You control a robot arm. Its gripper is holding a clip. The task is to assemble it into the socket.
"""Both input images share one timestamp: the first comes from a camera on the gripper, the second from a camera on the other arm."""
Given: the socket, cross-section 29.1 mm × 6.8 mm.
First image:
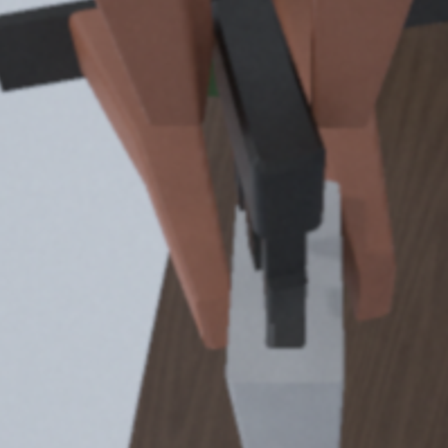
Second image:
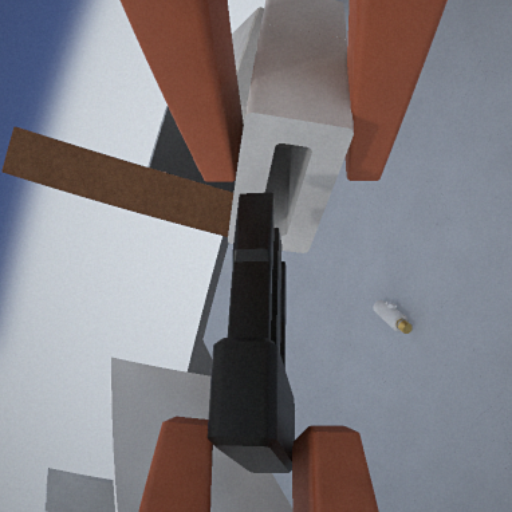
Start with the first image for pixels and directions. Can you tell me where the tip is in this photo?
(269, 255)

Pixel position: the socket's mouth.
(286, 275)

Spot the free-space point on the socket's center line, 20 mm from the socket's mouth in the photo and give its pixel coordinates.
(282, 208)

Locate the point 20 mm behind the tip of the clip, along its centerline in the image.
(266, 180)

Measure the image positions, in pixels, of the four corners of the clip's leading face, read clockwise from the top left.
(236, 199), (270, 192), (306, 317), (268, 325)

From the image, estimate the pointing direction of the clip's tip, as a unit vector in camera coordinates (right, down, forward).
[-0.01, 0.67, 0.74]

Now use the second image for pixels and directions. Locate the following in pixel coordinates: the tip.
(264, 234)

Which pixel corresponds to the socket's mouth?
(281, 194)

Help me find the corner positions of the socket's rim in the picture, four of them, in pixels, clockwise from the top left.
(276, 142), (313, 148), (286, 236), (256, 232)

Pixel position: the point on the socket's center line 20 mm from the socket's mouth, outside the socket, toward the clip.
(276, 282)

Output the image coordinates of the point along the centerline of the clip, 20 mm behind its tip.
(261, 331)

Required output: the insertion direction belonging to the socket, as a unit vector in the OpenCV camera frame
[-0.01, -0.76, 0.65]

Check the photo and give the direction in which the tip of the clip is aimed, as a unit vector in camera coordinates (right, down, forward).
[-0.03, -0.76, 0.65]

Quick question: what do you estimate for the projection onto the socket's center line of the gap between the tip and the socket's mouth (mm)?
9.0

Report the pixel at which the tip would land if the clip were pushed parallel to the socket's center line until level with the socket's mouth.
(267, 198)

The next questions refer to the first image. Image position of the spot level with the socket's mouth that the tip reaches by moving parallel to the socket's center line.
(271, 283)

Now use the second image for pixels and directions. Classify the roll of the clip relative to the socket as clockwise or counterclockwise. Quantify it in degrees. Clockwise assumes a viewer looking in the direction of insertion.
15° counterclockwise

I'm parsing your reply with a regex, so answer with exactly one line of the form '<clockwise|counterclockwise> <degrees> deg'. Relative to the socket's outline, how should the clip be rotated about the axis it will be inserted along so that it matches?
clockwise 15 deg

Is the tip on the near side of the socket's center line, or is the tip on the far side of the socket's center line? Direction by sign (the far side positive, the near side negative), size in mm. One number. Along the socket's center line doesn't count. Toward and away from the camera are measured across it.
1.4

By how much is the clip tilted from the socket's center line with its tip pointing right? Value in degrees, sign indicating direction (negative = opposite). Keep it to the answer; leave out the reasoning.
-1

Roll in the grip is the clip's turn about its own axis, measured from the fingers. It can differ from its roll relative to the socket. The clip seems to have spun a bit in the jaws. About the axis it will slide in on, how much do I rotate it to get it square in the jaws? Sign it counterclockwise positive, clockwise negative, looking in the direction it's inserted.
-15°

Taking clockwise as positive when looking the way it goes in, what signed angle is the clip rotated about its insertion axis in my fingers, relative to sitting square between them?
-15°

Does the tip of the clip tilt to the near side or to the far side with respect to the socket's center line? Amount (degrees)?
0°
